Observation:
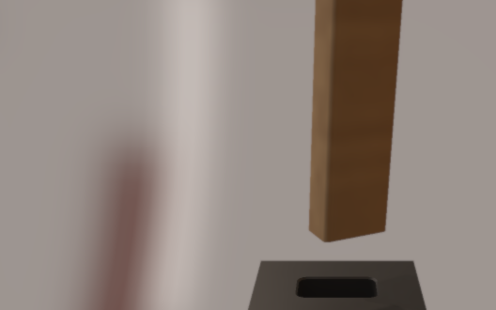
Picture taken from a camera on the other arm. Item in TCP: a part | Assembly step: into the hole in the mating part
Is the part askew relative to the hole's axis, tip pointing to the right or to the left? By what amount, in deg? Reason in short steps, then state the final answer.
Tip at [347, 230]
20 mm back along its center line: [355, 64]
If it were straight, that would be at [348, 63]
The difference has a component of 7.7 px to the right
At about 8.96 px/mm, that's 7.7 / 8.96 = 0.9 mm
Its rear end leans asin(0.9 / 20) = 3° that way, so its tip points to the left
So: Left, 3°
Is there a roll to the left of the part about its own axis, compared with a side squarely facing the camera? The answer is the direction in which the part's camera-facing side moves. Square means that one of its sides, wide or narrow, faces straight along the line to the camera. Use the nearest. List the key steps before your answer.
Across its tip, its midline runs from [315, 235] to [377, 224]
Square to the camera, that would run from [311, 228] to [382, 232]
So it's rolled about 31° to the right
So: No
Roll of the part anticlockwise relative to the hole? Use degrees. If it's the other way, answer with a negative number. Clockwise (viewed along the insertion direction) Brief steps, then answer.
Across its tip, its midline runs from [315, 235] to [377, 224]
Matched to the hole, that would run from [311, 228] to [382, 231]
So it's rolled about 30° anticlockwise
So: 30
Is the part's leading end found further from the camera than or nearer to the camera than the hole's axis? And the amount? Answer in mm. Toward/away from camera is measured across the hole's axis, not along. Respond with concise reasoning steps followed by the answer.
Tip at [347, 230], hole at [337, 286]
Gap along the axis ≈ 6.8 mm
Pushed straight in, it lands at [346, 280]
Its miss has a component of 6.0 px further from the camera
Scale that way ≈ 3.4 px/mm
Offset = 6.0 / 3.4 = 1.8 mm
So: Further, 1.8 mm
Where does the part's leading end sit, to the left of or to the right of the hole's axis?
Right
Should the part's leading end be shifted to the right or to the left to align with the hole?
Left
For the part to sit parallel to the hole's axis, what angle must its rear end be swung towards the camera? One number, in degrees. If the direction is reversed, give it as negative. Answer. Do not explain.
-3
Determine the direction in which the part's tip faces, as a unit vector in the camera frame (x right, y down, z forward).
[-0.04, 0.92, 0.38]
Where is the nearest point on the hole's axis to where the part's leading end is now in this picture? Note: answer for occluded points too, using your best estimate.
[337, 235]
